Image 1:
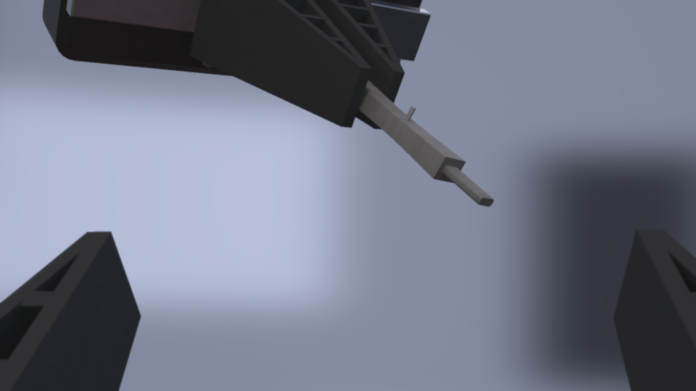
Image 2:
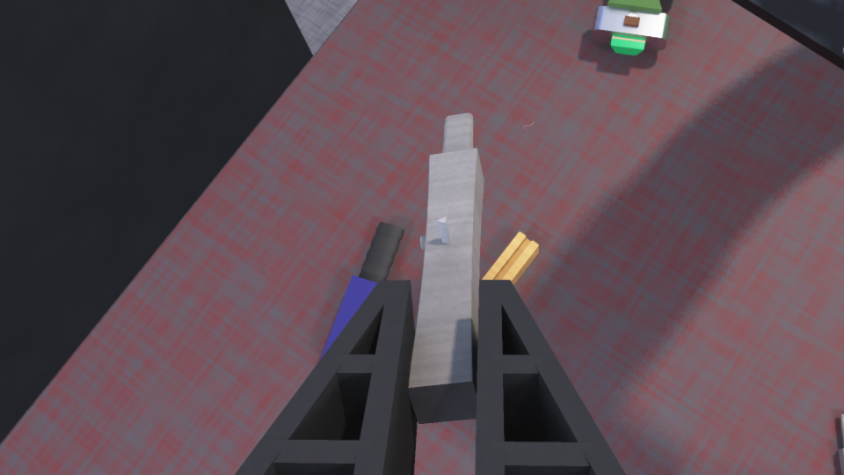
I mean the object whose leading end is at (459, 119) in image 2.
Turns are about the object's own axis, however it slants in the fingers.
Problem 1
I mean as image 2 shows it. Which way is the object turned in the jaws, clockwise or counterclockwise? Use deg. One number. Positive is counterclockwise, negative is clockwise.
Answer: +9
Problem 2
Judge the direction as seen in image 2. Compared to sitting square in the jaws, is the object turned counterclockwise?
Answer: yes
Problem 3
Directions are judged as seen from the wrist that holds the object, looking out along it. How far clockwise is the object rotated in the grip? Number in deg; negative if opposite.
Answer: -9
